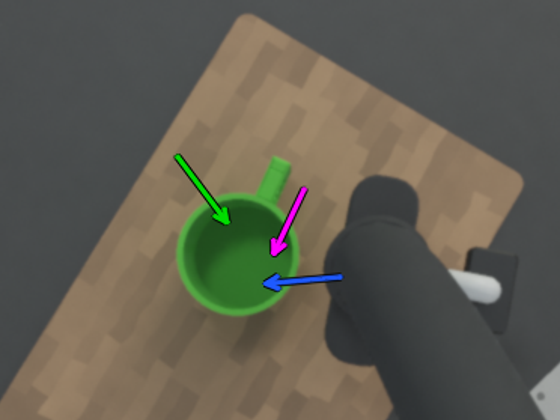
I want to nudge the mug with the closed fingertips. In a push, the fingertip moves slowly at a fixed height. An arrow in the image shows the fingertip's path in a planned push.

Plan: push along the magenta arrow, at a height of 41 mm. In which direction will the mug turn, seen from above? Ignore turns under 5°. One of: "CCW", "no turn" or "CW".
CW
